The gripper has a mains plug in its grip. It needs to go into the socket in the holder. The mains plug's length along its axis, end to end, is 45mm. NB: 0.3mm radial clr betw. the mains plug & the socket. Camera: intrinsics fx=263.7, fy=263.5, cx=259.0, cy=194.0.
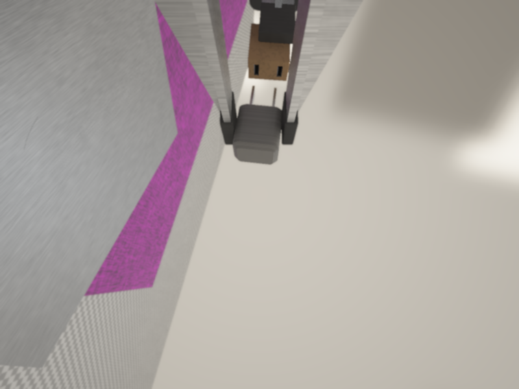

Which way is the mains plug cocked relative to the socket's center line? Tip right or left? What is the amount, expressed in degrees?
4° right
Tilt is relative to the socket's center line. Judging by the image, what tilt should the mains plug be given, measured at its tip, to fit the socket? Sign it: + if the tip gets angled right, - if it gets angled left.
-4°
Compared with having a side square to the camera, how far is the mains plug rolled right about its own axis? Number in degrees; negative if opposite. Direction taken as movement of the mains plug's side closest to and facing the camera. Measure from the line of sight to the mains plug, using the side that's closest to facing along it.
-5
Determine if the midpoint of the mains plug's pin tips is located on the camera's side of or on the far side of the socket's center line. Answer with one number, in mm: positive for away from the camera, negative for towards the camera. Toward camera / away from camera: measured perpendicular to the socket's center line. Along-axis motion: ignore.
12
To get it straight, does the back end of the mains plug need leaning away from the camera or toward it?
Away from the camera
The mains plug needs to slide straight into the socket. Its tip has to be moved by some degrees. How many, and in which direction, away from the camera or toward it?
2 degrees, toward the camera.
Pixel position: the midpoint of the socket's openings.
(268, 70)
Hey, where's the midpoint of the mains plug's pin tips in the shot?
(264, 90)
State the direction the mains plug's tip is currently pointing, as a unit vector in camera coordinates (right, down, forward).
[0.12, -0.93, 0.36]
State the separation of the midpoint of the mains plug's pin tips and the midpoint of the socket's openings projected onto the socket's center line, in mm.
3
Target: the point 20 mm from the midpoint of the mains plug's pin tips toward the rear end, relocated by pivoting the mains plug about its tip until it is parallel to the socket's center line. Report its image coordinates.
(262, 119)
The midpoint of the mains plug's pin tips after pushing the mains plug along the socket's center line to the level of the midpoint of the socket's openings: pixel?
(264, 86)
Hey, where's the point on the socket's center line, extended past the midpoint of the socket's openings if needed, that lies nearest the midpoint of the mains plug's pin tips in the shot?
(267, 74)
